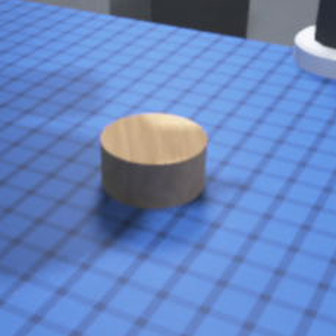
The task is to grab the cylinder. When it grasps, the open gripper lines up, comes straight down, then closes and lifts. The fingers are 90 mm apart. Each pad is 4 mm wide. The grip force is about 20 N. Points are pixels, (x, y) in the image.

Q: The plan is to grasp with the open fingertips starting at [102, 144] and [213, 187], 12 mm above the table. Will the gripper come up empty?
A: No.
